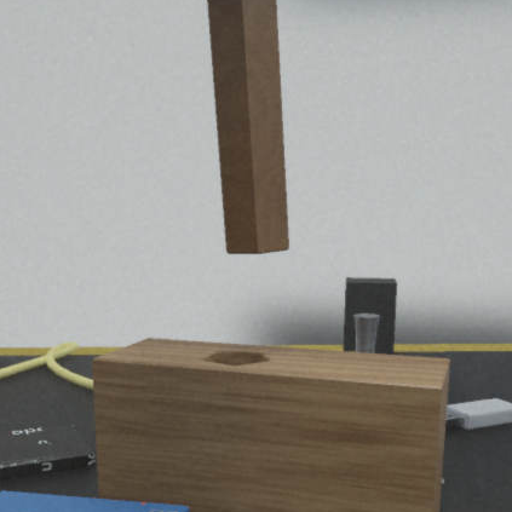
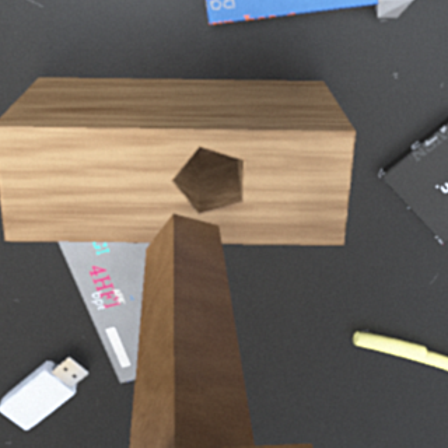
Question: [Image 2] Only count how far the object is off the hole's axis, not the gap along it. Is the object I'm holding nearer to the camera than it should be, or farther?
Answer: It's farther than it should be.

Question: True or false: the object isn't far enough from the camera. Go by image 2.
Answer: False

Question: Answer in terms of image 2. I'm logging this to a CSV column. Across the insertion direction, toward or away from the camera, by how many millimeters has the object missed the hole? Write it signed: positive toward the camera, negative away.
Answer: -1.8

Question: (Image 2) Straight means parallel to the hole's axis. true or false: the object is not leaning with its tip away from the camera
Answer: false

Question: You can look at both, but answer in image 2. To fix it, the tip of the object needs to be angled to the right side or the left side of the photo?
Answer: It needs to be angled to the right side.

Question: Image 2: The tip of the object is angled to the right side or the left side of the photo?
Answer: It is angled to the left side.

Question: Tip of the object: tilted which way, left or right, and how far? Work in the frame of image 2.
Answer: 3.3° to the left

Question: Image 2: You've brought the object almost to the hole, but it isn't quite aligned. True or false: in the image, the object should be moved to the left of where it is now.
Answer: False
